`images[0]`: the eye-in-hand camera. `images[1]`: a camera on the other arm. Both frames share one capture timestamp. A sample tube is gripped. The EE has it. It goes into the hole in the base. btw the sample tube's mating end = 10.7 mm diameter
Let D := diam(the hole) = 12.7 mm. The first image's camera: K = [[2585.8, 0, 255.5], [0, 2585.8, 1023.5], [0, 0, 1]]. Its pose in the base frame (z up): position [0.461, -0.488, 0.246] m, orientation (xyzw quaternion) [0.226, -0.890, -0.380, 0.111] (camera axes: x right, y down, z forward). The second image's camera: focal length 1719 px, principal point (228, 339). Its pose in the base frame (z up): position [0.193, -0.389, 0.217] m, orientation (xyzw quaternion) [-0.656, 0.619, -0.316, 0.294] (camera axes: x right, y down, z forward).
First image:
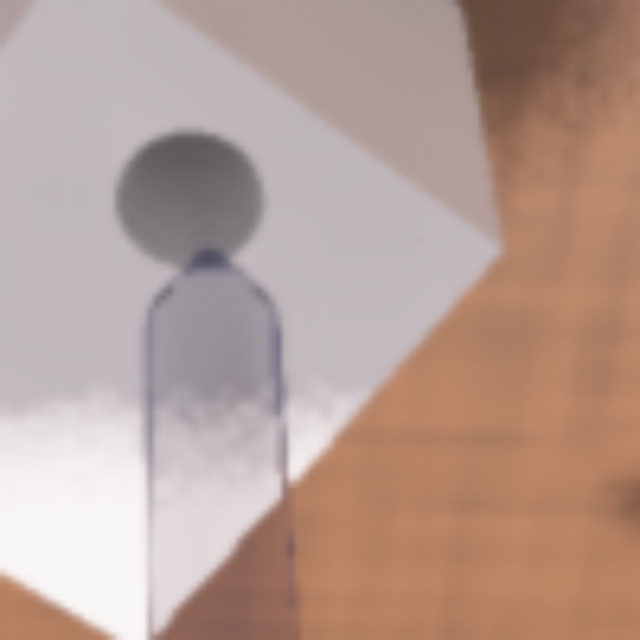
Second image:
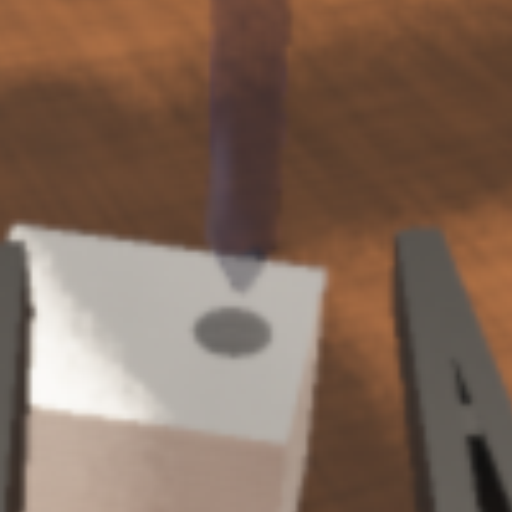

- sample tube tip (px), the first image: (210, 262)
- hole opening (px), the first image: (189, 201)
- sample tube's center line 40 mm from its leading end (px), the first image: (220, 573)
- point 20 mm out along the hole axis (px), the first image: (191, 330)
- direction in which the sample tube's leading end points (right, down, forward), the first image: [-0.03, -0.75, 0.66]
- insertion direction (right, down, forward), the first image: [-0.03, -0.73, 0.69]
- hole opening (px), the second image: (232, 331)
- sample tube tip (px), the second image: (241, 287)
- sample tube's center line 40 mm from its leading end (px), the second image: (248, 63)
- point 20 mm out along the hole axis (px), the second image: (239, 229)
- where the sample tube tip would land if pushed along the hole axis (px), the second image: (237, 337)
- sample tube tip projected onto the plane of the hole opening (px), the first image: (208, 200)

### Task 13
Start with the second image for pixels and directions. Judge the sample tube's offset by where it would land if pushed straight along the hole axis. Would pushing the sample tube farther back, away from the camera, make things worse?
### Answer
No

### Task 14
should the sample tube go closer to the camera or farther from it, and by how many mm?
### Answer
farther from the camera, 1.4 mm

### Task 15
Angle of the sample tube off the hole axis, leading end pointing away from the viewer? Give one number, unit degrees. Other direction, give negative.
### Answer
1.1

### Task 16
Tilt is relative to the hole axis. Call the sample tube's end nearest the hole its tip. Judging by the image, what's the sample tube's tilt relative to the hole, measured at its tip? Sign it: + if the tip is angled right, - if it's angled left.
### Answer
1.6°

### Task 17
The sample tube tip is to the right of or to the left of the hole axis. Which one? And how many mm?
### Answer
right, 0.8 mm
